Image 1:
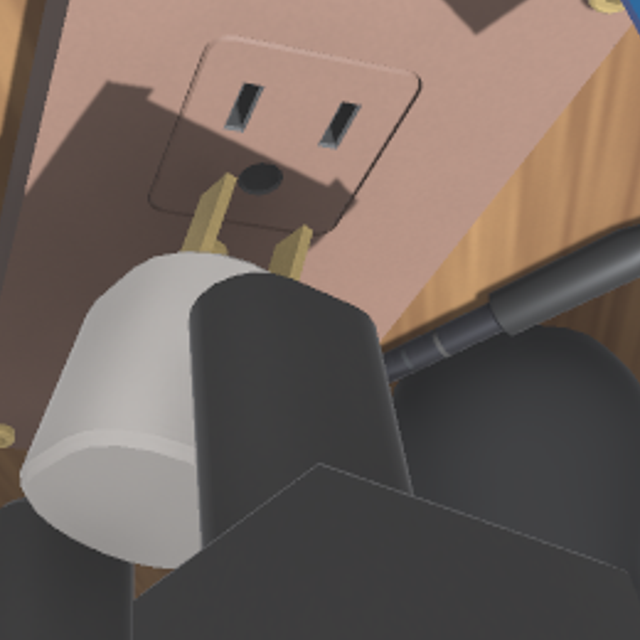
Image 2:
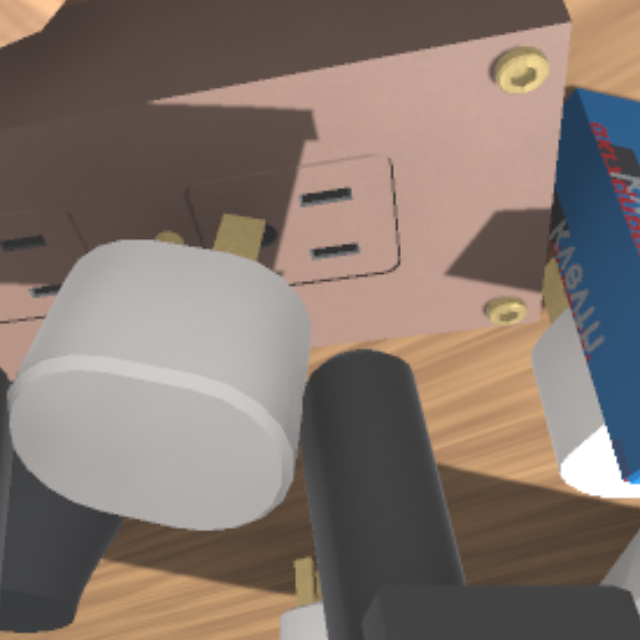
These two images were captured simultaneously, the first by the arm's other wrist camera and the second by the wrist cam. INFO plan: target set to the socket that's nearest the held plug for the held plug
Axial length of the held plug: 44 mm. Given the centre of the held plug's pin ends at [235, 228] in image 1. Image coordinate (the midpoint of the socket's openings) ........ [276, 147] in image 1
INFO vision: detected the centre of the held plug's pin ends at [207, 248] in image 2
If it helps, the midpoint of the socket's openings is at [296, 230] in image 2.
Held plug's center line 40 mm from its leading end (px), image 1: [150, 480]
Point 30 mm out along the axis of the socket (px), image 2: [309, 399]
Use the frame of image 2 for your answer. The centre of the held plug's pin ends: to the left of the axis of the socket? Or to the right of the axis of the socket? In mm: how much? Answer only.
Left, 14 mm
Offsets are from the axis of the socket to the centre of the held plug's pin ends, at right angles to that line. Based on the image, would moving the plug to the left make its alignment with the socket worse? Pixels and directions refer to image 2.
Yes
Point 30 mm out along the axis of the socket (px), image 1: [307, 337]
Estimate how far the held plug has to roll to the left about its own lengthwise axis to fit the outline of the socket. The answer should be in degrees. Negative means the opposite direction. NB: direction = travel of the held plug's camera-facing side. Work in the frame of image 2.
16
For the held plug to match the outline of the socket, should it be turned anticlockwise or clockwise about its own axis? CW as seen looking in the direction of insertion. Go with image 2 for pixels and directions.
Anticlockwise
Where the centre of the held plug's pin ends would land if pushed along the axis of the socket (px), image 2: [207, 239]
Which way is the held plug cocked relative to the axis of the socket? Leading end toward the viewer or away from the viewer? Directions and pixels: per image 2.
Away
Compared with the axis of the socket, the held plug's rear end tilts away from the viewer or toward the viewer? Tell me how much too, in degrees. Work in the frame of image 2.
Toward, 17°
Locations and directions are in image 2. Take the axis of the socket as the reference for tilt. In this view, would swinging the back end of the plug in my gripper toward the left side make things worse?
Yes
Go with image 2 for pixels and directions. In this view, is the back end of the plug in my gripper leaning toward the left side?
Yes
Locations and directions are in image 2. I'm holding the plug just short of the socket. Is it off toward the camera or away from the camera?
It's off away from the camera.
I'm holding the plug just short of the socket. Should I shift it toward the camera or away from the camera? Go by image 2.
I should shift it toward the camera.
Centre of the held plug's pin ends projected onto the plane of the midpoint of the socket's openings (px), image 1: [234, 218]
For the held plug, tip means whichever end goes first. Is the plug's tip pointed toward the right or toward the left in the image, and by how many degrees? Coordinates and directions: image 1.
Toward the right, 19°
